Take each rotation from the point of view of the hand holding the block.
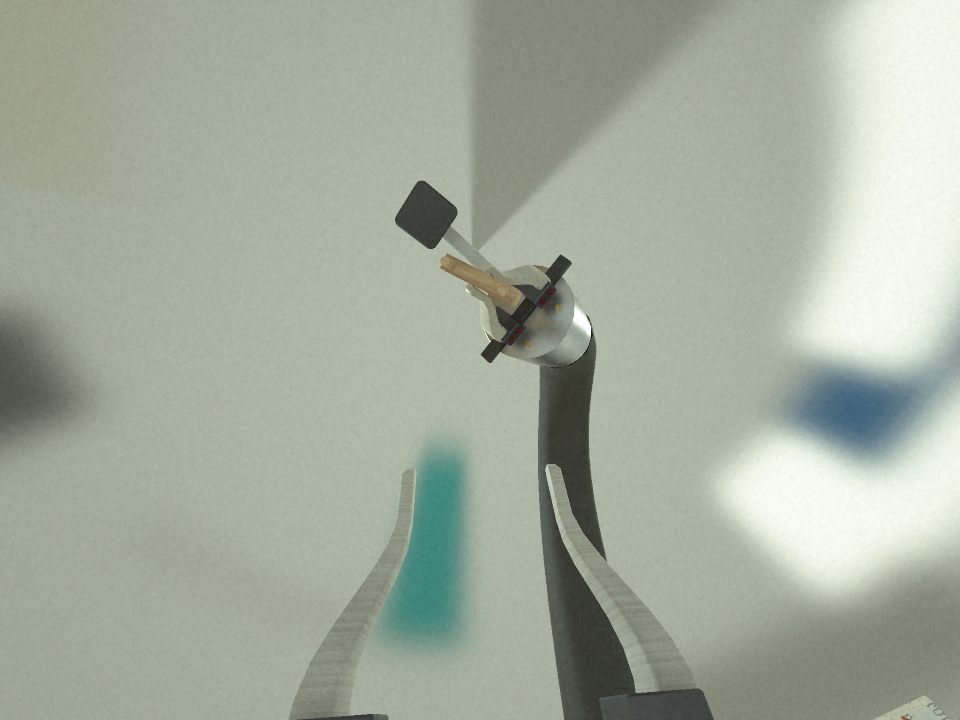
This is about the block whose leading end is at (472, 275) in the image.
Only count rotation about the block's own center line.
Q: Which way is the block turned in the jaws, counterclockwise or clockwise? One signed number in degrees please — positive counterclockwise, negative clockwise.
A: -11
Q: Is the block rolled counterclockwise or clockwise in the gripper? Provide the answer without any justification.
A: Clockwise
